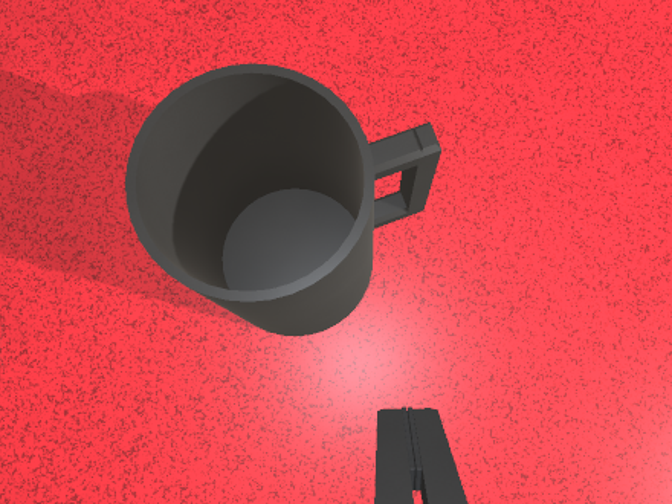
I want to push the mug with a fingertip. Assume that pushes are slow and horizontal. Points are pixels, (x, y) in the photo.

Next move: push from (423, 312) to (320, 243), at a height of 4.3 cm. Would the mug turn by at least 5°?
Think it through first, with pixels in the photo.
In the photo, it goes mostly left.
The center of mass is at (294, 230). Projected to the push's height, it's at (291, 225).
The push's line passes through the center of mass.
Pushing left, through the center of mass, slides it with almost no turn.
Answer: No
